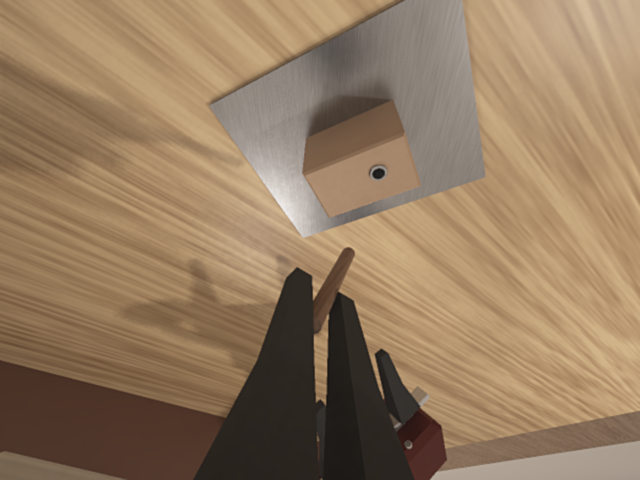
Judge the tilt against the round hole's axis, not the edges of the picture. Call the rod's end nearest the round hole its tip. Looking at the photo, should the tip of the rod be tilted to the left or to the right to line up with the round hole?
To the left.
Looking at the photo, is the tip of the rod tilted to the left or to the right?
To the right.
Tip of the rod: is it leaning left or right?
Right.
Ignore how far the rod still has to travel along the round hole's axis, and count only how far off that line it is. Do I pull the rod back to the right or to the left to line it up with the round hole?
right
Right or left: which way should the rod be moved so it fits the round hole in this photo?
right
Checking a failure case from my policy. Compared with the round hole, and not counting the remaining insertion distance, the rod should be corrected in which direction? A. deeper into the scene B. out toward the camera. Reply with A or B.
B
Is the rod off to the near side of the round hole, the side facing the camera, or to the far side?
far
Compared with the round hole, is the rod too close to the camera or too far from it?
Too far
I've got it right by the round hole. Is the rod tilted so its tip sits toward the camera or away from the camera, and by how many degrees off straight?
Tip away from the camera, 28.6°
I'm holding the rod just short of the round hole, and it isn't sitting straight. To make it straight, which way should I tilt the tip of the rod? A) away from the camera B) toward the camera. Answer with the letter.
B
